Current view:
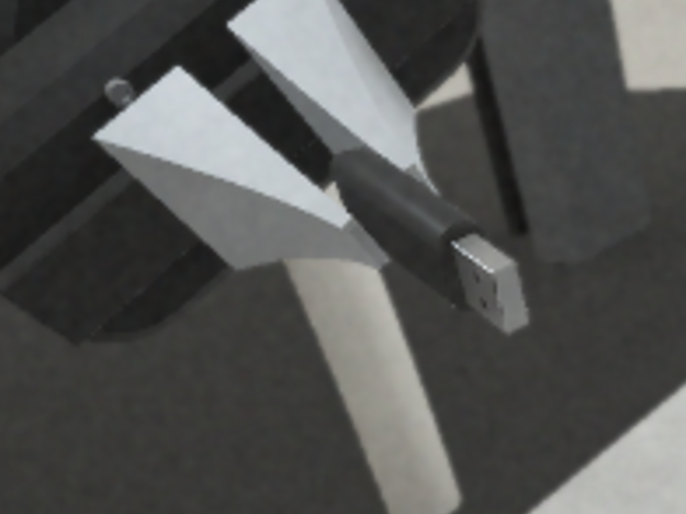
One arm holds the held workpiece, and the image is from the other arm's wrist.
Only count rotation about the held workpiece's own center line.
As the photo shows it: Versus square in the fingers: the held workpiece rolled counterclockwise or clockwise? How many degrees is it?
20 degrees clockwise
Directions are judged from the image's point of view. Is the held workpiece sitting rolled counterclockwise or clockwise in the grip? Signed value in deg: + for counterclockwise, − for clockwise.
-20
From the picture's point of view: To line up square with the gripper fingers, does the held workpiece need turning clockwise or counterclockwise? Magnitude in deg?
20 degrees counterclockwise
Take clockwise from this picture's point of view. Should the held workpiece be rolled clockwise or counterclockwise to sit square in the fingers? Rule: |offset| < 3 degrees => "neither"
Counterclockwise
